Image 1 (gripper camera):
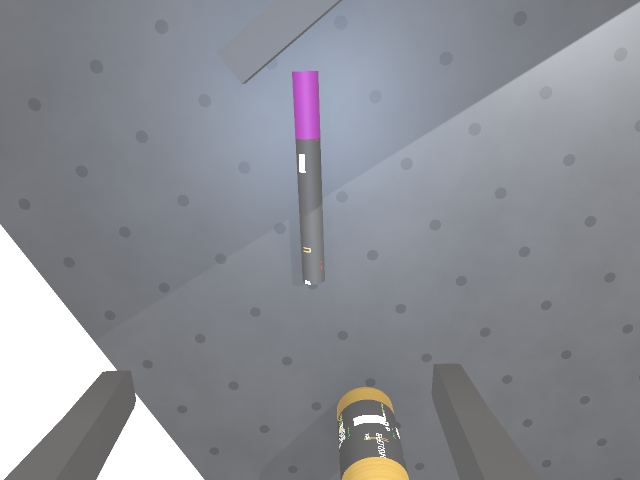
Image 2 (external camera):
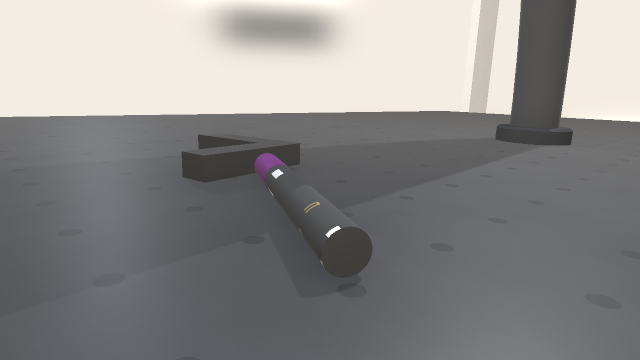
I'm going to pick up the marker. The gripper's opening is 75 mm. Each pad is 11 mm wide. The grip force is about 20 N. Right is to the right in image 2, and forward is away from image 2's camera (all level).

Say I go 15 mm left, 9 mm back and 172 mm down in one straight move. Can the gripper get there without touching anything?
Yes
